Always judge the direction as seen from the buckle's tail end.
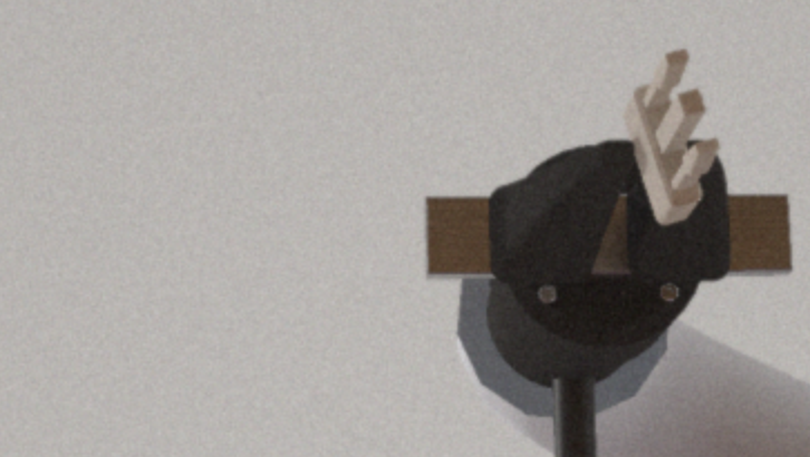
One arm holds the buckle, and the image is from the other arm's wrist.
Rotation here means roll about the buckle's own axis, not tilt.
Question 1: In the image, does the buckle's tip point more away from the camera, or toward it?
Toward
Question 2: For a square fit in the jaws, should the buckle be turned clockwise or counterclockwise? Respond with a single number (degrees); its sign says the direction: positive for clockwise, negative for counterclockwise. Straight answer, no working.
-16
